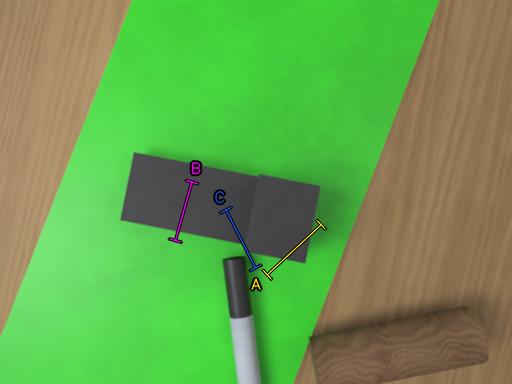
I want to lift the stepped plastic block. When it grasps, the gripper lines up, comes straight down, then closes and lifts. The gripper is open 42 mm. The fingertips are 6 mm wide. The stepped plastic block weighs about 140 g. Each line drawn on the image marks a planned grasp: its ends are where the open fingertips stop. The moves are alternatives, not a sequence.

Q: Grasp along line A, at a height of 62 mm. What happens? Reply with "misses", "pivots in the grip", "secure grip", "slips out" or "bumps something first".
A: misses

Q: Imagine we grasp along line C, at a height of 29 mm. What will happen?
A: A finger catches its edge, and pushes it aside.

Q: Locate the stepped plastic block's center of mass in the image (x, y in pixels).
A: [242, 208]
